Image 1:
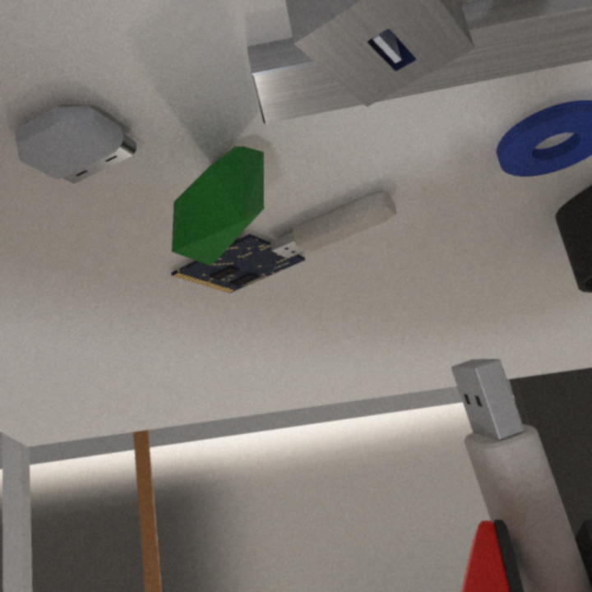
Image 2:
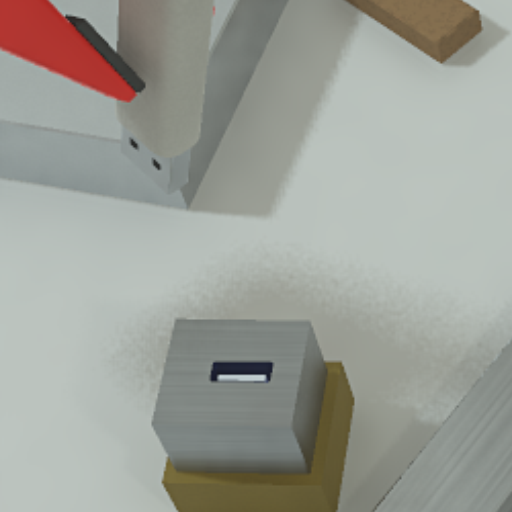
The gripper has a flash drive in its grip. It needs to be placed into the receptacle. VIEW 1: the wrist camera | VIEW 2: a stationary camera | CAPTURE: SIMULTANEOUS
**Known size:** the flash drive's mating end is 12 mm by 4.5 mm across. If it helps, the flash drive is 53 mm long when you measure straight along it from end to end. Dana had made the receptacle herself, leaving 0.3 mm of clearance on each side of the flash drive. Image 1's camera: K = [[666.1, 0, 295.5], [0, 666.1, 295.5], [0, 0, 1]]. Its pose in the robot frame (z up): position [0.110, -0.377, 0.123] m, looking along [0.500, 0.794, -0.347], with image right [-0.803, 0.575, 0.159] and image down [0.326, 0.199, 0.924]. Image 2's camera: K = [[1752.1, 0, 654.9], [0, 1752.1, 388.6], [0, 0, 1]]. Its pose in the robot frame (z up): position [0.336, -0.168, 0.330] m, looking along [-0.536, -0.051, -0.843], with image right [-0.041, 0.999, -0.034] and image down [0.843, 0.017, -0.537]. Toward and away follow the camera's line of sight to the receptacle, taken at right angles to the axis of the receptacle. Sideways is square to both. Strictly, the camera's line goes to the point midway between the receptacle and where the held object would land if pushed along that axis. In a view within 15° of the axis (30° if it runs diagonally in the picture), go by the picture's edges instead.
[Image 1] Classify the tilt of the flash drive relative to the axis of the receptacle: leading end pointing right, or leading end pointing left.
left
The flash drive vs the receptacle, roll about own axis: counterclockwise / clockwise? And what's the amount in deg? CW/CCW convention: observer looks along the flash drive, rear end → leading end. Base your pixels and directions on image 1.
clockwise, 37°
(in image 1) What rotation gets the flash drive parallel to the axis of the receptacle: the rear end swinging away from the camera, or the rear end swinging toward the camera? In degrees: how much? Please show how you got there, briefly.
If it were straight, the flash drive would be seen about 78° from end-on
It's seen about 96° from end-on
Its rear end leans 96 - 78 = 18° away from the camera, so its leading end points toward the camera
So: toward, 18°
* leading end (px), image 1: (473, 362)
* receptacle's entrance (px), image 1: (392, 50)
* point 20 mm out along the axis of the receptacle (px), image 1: (414, 135)
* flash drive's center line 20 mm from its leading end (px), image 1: (514, 479)
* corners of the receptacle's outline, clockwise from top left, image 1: (366, 41), (388, 27), (417, 59), (395, 71)
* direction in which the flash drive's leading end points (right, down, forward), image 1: [-0.31, -0.95, 0.07]
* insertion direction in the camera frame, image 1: [-0.16, -0.92, 0.35]
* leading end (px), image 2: (154, 167)
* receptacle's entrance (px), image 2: (241, 371)
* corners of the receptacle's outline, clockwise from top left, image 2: (213, 360), (273, 361), (269, 382), (208, 381)
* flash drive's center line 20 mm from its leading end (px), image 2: (159, 95)
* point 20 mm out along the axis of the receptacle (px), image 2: (217, 315)
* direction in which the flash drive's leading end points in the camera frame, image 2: [-0.28, 0.48, 0.83]
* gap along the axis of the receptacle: 64.7 mm
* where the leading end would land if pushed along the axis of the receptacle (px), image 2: (241, 372)
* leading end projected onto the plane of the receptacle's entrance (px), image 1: (392, 51)
